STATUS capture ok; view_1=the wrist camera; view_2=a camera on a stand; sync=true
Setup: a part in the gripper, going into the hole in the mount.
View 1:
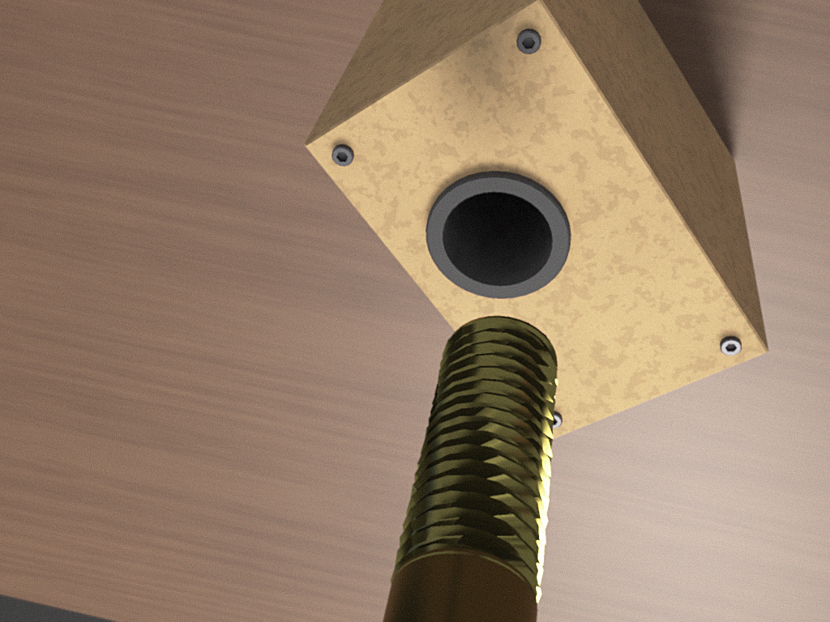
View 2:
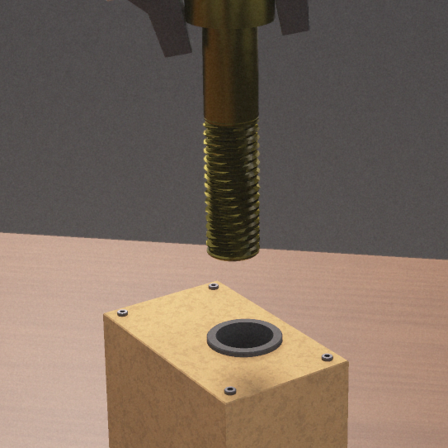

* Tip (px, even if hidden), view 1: (501, 359)
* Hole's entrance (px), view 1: (497, 240)
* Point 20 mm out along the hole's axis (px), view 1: (485, 299)
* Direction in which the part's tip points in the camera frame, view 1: [0.16, -0.58, 0.80]
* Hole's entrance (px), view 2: (244, 334)
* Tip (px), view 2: (233, 251)
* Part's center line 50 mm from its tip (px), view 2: (231, 119)
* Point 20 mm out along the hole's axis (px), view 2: (244, 284)
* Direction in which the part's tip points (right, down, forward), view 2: [0.00, 0.95, 0.30]
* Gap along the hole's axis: 31.3 mm
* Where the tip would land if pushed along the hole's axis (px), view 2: (234, 329)
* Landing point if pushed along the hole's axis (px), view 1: (516, 260)

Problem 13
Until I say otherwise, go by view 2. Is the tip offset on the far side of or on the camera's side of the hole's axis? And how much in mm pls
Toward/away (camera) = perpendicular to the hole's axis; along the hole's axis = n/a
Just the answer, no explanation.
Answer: Far side, 4.3 mm

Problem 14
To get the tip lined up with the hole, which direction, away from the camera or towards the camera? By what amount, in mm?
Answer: Towards, 4.3 mm

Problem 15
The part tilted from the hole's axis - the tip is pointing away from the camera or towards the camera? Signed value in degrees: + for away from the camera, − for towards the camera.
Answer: 0

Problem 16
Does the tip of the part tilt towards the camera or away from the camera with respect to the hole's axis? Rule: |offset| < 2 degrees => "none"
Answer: none

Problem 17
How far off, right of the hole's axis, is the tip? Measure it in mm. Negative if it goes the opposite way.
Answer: -3.8

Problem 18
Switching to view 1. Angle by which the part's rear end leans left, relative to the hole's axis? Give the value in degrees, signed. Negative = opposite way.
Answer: 0
